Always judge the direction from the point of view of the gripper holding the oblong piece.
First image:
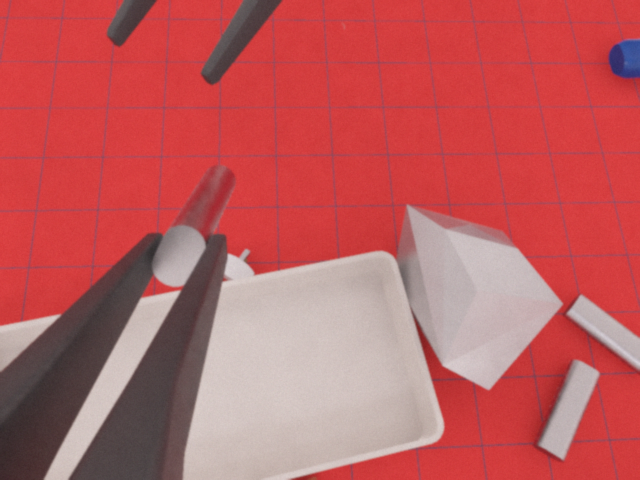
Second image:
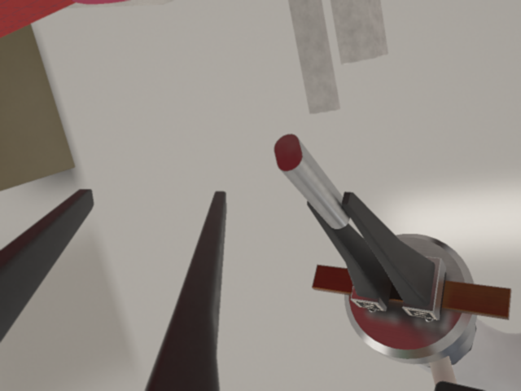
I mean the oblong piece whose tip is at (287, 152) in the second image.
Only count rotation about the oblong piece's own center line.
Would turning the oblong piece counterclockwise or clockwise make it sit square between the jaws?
Counterclockwise
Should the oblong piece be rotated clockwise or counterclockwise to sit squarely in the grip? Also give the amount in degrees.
Counterclockwise, 28 deg
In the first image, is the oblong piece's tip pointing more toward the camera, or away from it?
Away
